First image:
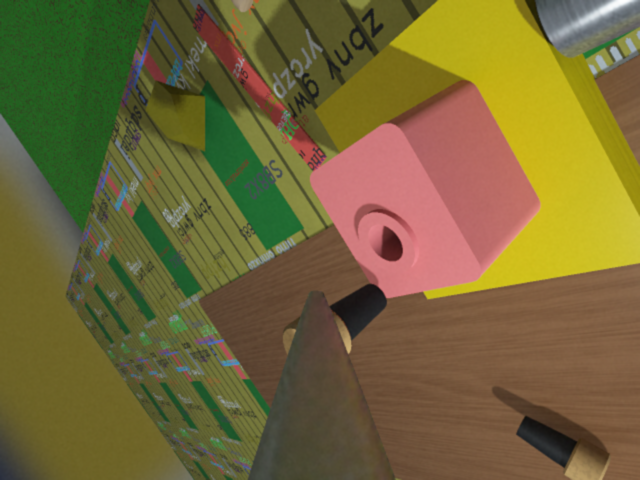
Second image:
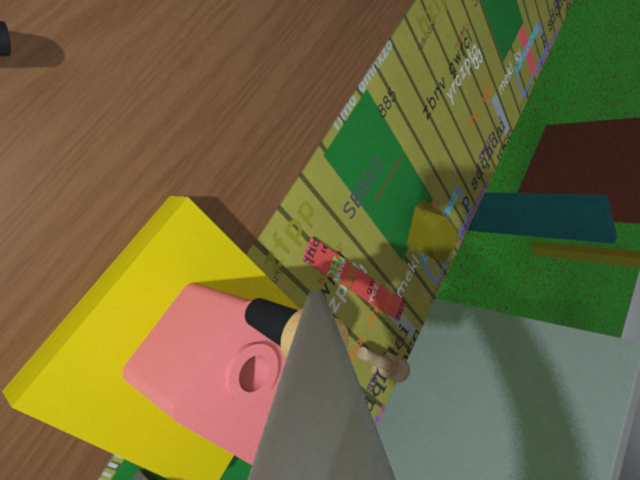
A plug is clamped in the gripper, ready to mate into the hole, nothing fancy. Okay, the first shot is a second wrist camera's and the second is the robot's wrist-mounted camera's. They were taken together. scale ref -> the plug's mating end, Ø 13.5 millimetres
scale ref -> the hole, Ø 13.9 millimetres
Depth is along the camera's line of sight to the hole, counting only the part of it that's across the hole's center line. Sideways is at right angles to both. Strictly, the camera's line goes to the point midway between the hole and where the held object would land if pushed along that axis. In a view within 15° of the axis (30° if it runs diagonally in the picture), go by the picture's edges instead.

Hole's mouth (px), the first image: (385, 243)
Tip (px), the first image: (374, 296)
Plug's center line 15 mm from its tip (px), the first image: (348, 317)
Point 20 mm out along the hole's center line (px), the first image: (346, 275)
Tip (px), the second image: (256, 311)
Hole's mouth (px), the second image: (254, 373)
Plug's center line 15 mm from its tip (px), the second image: (283, 325)
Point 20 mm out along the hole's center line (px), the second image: (288, 391)
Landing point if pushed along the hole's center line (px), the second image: (253, 310)
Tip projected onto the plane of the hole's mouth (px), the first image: (378, 293)

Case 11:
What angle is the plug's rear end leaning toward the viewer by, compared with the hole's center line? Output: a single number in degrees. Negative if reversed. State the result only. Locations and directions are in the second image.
-4

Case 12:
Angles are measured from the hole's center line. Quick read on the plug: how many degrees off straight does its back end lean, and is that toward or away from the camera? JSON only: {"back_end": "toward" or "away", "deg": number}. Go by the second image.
{"back_end": "away", "deg": 4}

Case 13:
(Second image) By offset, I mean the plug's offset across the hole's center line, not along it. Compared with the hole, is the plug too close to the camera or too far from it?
Too close

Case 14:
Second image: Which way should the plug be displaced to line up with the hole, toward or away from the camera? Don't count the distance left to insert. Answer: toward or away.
away

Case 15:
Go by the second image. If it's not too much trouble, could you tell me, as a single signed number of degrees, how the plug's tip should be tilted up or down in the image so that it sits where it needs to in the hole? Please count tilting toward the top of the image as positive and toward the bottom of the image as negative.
-5°

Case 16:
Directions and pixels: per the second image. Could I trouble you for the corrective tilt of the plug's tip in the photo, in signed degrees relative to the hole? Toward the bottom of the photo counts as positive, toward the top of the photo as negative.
+5°
